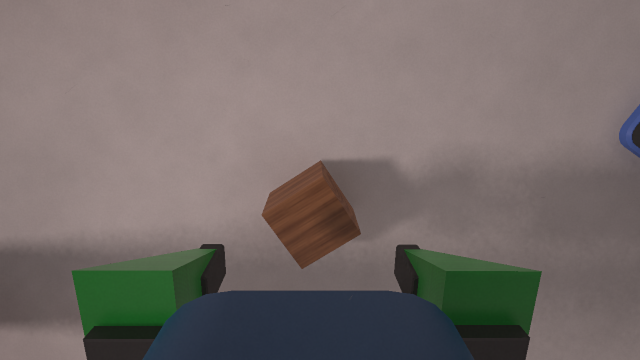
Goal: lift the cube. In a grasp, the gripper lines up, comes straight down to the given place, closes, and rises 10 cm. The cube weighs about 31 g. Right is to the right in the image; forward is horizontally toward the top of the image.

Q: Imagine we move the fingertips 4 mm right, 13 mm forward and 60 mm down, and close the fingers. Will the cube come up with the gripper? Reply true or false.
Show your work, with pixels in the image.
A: Open fingertips: [257, 186] and [379, 187]
Their height above the table: 18 mm
Way in: clear.
The fingers overlap it by 19 mm from their tips.
Width at the pads: 42 mm
Once gripped, the pads press on it about 20° from head-on.
Weight: about 31 g
Center of mass: [311, 211], 15 mm horizontally from the middle of where it's gripped
The pads can hold that.
Answer: true

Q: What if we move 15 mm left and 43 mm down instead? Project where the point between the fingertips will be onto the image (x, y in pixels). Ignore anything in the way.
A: [281, 219]

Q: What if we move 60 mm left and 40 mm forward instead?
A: [145, 162]

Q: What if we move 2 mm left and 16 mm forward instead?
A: [305, 221]
